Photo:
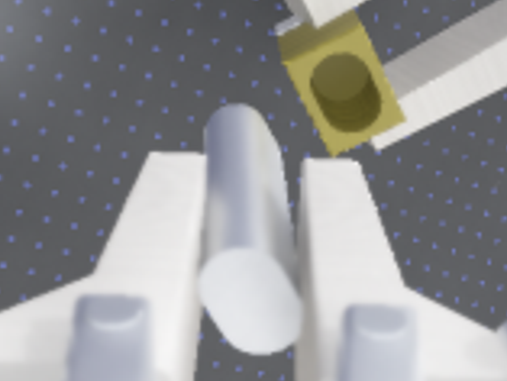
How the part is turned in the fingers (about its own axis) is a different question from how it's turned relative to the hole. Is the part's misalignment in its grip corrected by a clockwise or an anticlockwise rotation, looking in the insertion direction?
Clockwise
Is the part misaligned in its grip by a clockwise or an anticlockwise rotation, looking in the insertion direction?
Anticlockwise
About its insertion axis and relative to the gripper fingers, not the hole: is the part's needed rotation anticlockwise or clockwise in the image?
clockwise
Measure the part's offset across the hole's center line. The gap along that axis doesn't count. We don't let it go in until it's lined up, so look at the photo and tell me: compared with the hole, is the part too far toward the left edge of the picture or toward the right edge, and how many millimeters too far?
Toward the left edge, 18 mm
